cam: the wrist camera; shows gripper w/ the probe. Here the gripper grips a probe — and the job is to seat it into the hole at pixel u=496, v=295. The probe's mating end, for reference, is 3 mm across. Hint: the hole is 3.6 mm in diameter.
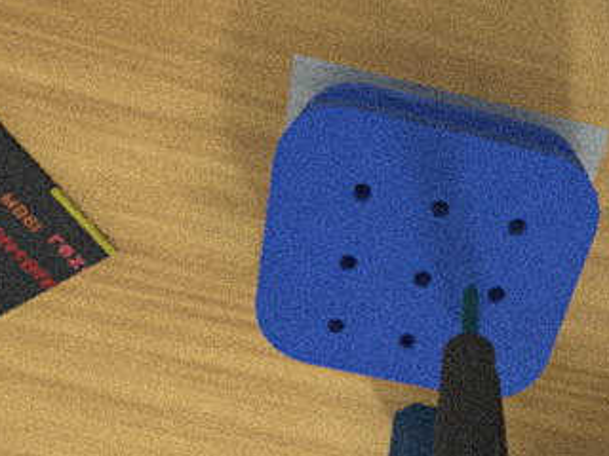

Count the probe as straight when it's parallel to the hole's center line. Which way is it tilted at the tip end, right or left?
right
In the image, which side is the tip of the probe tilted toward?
Right
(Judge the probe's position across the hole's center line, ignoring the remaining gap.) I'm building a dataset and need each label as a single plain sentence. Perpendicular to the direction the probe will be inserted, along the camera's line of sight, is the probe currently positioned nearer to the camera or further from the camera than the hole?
It is positioned nearer to the camera.
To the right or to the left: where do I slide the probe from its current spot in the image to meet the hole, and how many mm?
To the right, 4.9 mm
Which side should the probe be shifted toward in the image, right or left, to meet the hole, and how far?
Right, 4.9 mm
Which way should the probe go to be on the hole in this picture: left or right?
right
